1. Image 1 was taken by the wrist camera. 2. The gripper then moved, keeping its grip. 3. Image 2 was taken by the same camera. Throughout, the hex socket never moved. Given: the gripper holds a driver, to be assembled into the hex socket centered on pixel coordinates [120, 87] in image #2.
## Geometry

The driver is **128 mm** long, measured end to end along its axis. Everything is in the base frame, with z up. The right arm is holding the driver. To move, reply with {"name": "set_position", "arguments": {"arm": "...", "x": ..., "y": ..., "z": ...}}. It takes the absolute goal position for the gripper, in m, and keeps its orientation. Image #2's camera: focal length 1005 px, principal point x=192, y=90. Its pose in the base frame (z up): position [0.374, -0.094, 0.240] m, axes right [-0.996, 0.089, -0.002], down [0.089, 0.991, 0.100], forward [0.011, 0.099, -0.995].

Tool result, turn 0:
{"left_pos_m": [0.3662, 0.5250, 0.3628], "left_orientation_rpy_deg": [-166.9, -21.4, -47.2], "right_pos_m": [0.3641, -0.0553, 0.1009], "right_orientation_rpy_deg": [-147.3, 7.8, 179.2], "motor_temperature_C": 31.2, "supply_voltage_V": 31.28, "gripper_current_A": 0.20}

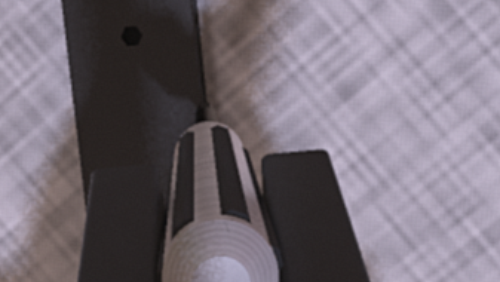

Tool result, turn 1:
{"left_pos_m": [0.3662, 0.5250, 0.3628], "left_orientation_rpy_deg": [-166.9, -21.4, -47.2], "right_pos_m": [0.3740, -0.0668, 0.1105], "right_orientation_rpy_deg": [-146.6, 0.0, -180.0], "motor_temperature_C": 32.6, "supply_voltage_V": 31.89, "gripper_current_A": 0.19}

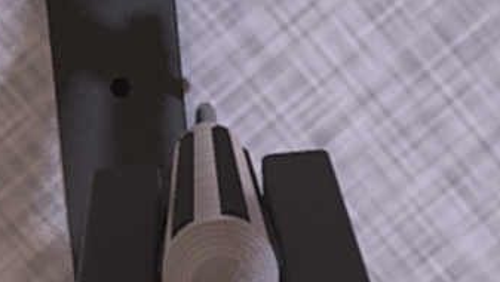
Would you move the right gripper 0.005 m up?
{"name": "set_position", "arguments": {"arm": "right", "x": 0.3740, "y": -0.0668, "z": 0.1155}}
